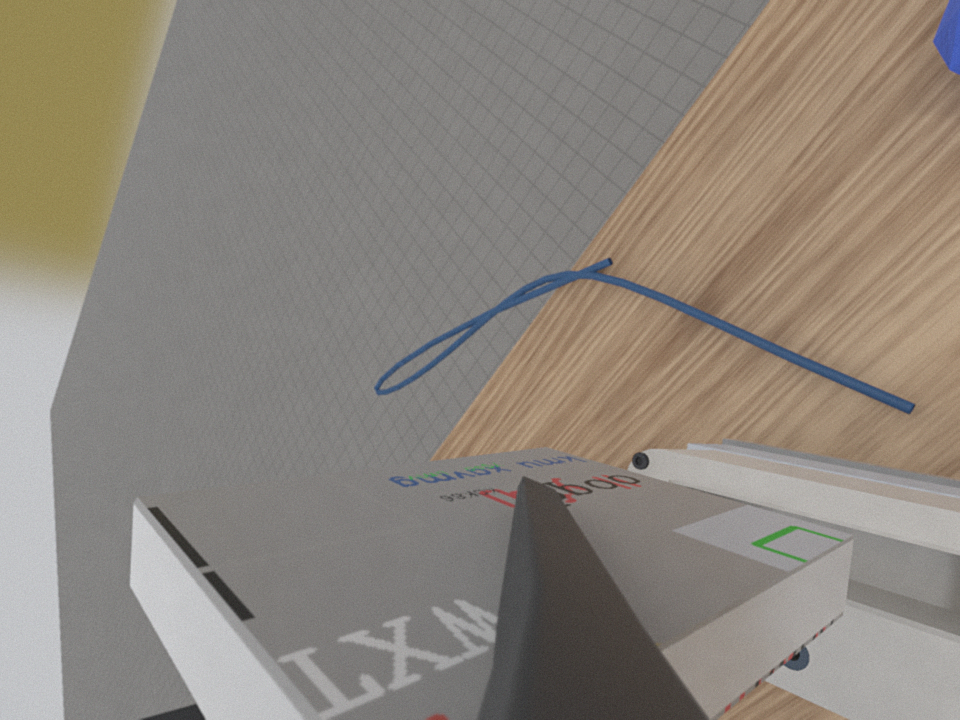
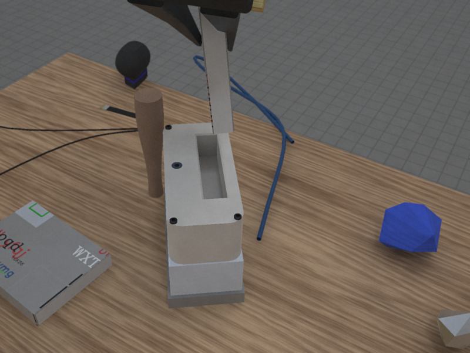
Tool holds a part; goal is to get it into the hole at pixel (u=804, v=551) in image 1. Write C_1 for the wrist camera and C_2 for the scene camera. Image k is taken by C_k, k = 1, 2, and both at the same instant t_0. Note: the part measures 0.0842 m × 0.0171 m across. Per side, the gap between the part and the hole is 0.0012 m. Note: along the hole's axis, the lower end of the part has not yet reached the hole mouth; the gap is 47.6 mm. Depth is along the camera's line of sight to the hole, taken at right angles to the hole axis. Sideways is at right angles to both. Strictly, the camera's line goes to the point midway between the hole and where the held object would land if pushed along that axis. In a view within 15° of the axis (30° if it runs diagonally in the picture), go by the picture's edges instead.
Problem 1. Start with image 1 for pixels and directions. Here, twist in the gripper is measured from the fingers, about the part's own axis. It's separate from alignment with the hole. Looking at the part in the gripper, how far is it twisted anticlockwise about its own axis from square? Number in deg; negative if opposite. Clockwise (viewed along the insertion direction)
19
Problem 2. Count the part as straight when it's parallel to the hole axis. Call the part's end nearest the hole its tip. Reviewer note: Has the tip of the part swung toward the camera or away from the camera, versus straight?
The tip has swung 4° toward the camera.
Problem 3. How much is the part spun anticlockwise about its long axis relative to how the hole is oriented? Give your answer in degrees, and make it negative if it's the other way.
-1
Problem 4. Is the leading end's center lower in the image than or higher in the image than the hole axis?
Higher
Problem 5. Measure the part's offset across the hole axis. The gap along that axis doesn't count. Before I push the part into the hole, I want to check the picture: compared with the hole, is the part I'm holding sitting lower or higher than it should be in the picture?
higher
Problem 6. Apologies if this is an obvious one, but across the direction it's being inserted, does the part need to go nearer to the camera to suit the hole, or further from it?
nearer
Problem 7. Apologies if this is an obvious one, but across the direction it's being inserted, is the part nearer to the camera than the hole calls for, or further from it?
further
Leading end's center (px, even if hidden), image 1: (666, 513)
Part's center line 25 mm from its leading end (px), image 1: (608, 531)
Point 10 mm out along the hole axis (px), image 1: (793, 555)
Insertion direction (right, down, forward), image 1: [0.71, 0.11, 0.69]
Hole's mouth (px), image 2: (210, 163)
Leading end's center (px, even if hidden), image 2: (219, 104)
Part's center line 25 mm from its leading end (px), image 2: (216, 78)
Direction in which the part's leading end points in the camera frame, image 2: [0.07, 0.77, 0.63]
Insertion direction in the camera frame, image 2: [-0.03, 0.76, 0.65]
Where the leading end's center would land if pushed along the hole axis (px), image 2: (218, 149)
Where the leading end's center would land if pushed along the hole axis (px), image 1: (740, 503)
